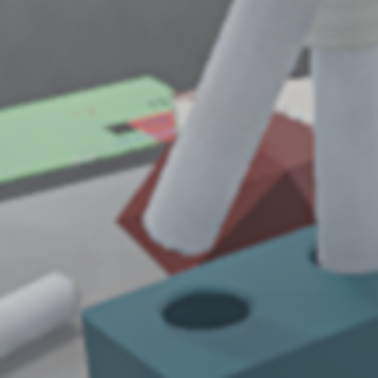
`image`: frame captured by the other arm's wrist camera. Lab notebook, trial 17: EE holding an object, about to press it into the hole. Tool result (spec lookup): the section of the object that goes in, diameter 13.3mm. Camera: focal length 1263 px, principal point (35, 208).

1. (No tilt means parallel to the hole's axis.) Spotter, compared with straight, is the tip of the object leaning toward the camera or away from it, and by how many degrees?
Away from the camera, 9°
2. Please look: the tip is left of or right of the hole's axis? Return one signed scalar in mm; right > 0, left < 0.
-4.1
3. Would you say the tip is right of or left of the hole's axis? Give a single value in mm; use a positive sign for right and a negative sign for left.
-4.1
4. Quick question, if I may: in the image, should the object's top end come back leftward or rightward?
It should come back 24° leftward.
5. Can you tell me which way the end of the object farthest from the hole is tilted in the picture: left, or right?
Right
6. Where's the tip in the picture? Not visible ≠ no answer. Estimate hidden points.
(177, 234)
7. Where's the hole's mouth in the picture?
(205, 307)
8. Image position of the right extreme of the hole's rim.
(249, 303)
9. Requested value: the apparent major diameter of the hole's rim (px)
89 px
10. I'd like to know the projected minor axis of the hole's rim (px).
41 px
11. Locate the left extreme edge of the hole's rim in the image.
(161, 310)
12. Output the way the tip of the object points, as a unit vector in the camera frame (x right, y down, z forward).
[-0.29, 0.80, 0.52]
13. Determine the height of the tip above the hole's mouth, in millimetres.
15.3 mm
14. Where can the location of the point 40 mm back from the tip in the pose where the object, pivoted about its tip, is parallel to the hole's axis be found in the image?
(158, 23)
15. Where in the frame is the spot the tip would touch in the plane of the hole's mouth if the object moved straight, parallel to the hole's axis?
(183, 307)
